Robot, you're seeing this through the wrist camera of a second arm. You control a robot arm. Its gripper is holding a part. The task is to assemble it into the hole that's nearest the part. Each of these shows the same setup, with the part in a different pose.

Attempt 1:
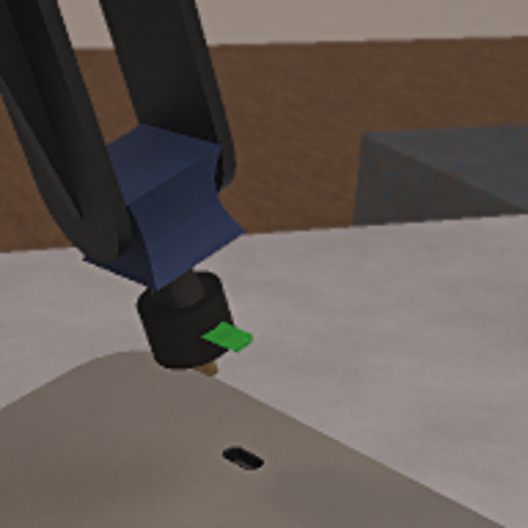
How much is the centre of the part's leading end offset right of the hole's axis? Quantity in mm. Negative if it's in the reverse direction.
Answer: -3.8
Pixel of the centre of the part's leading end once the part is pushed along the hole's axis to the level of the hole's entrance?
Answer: [221, 456]
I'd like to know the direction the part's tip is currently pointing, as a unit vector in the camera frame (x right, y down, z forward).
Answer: [0.30, 0.72, 0.63]

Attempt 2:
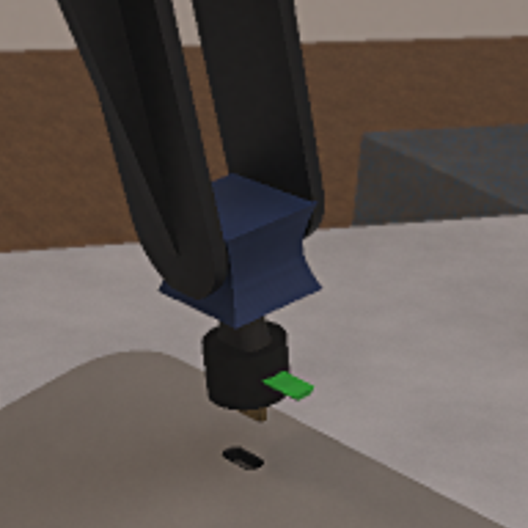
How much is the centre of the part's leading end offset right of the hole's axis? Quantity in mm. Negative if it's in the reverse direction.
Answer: 3.2
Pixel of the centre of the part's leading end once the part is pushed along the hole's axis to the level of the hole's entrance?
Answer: [256, 442]
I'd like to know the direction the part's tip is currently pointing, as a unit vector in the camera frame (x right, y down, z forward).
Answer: [0.13, 0.79, 0.60]

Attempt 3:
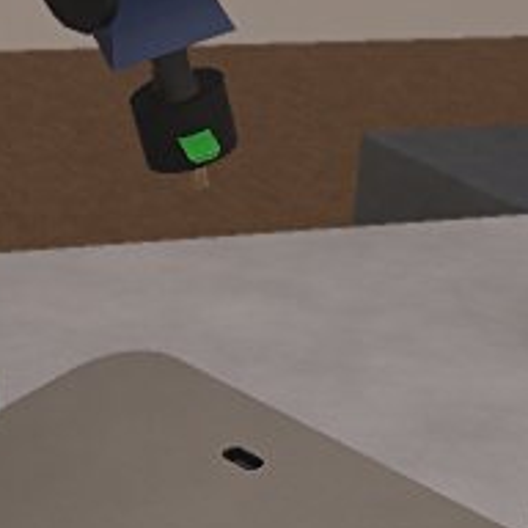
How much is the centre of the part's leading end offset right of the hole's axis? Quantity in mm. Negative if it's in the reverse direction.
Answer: 2.1
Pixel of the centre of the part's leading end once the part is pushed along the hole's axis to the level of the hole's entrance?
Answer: [254, 455]
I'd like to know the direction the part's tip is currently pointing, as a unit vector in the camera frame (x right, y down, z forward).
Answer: [0.26, 0.74, 0.62]

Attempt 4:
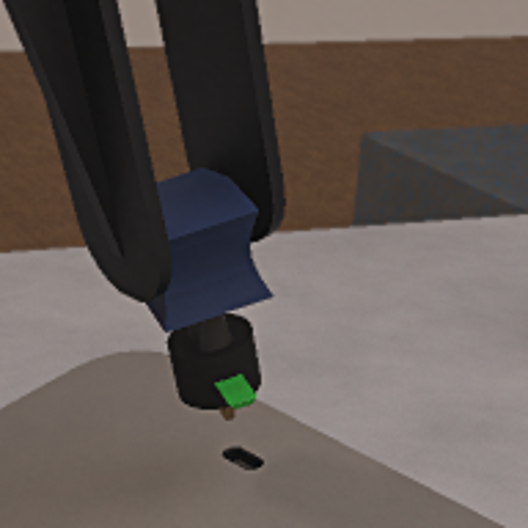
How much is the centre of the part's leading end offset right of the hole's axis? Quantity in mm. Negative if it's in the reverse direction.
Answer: -1.4
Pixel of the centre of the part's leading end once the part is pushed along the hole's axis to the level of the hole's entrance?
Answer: [234, 457]
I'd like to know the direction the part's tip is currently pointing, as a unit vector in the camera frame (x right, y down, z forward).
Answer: [0.21, 0.75, 0.63]

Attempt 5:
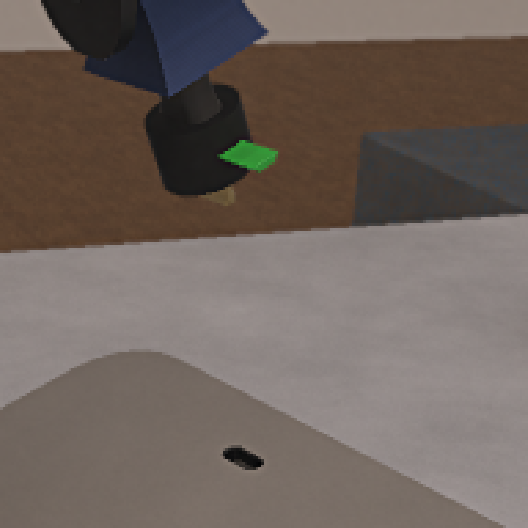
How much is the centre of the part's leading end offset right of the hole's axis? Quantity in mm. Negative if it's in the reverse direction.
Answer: 4.5
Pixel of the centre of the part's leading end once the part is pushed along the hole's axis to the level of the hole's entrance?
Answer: [269, 469]
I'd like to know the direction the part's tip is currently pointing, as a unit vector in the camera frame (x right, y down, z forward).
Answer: [0.30, 0.68, 0.67]

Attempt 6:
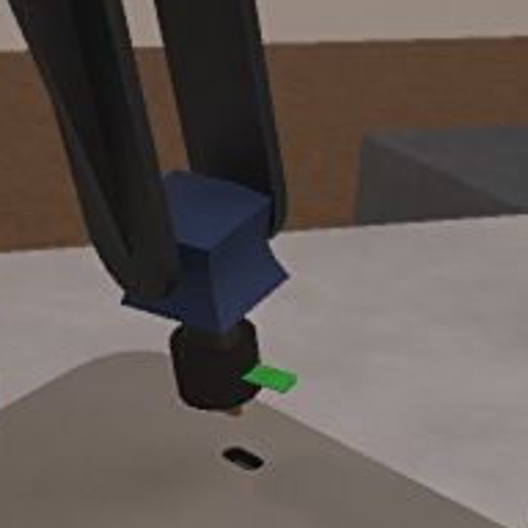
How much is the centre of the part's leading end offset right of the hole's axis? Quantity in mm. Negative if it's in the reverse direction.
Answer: -1.5
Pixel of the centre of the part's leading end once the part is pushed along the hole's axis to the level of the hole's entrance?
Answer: [234, 456]
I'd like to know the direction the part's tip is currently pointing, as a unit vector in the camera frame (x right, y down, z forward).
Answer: [0.17, 0.71, 0.68]

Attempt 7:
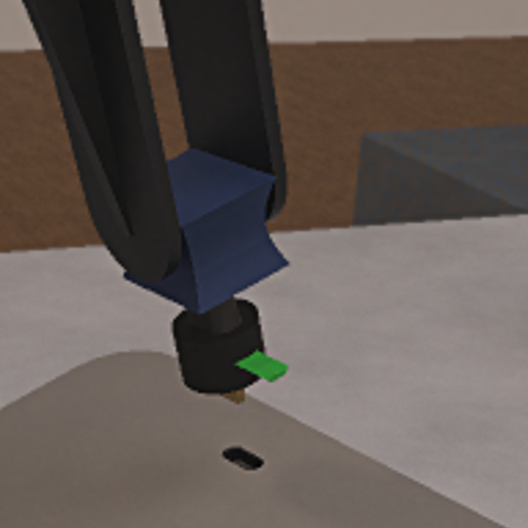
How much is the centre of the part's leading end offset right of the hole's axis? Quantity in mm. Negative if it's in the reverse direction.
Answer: 0.0
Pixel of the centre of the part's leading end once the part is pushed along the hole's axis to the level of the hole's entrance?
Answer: [242, 458]
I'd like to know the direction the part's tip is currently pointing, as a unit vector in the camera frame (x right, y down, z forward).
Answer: [0.21, 0.75, 0.63]
